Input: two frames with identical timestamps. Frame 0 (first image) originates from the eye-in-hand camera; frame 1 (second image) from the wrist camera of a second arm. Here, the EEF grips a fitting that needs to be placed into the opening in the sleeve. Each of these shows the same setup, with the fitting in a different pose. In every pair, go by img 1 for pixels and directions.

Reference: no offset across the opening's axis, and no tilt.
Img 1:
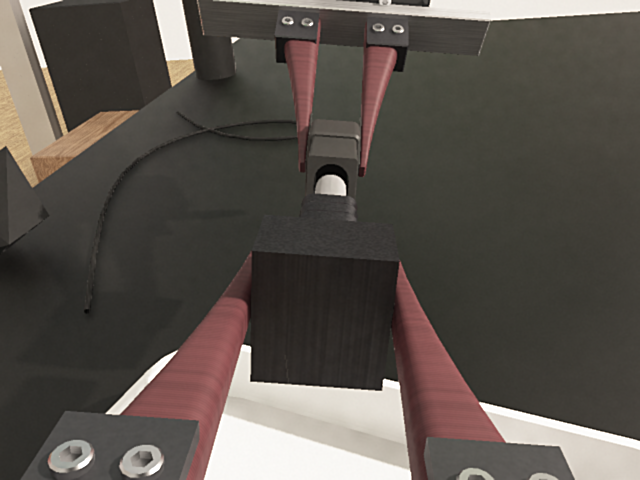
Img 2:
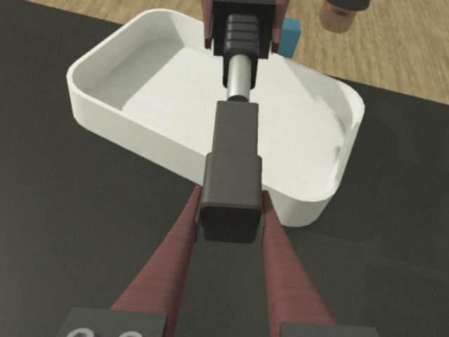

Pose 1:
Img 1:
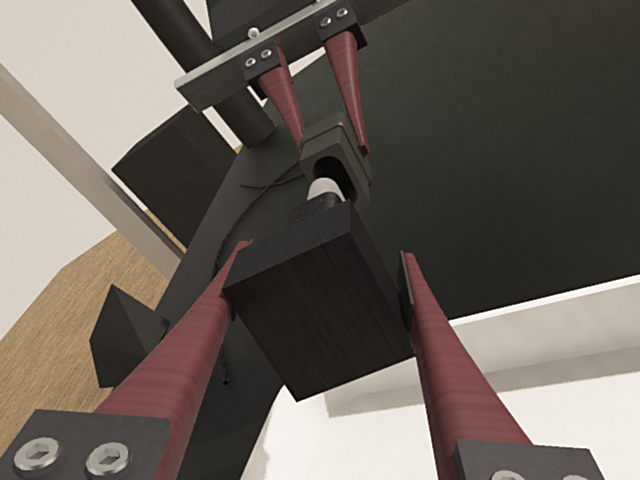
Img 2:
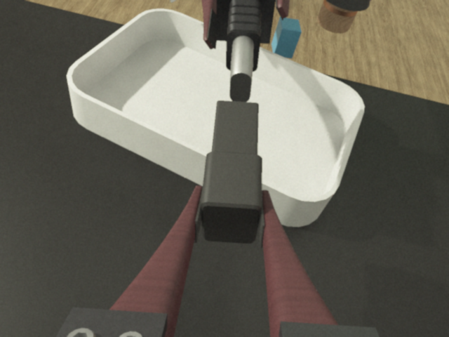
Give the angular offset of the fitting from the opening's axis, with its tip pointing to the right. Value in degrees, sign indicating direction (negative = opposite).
0
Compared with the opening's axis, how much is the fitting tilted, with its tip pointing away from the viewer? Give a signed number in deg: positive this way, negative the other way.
0
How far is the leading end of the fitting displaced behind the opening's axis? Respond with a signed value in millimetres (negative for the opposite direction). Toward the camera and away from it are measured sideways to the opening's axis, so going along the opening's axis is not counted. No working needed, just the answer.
0.2
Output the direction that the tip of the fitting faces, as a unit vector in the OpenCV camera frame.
[0.03, -0.40, 0.92]
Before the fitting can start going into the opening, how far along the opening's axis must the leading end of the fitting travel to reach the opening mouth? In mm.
18.1 mm

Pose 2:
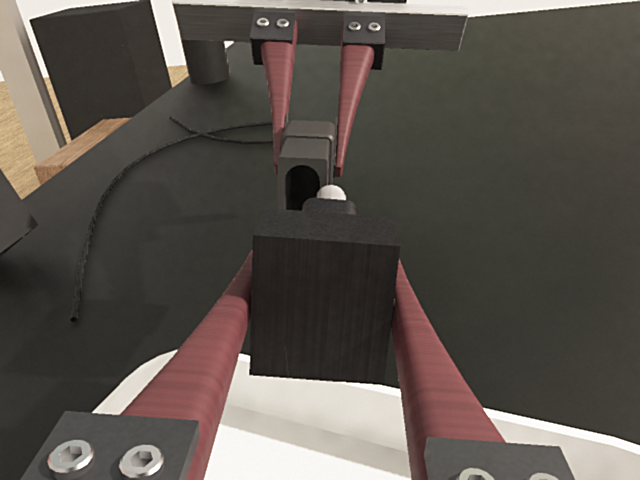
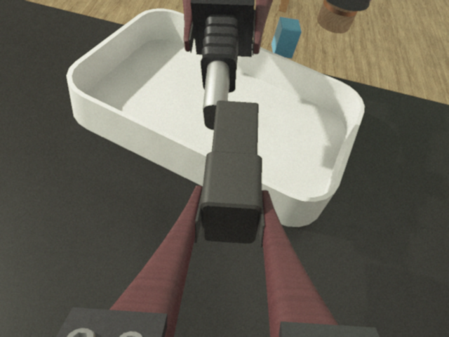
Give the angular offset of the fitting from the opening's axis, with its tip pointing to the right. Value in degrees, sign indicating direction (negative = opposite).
1
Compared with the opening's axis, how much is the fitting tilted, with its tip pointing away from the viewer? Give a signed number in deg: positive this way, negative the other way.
5
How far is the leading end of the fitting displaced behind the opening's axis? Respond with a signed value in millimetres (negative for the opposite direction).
2.4
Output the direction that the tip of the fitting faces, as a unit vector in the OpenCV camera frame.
[0.02, -0.33, 0.95]
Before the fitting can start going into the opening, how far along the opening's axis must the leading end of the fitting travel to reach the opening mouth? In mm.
4.8 mm
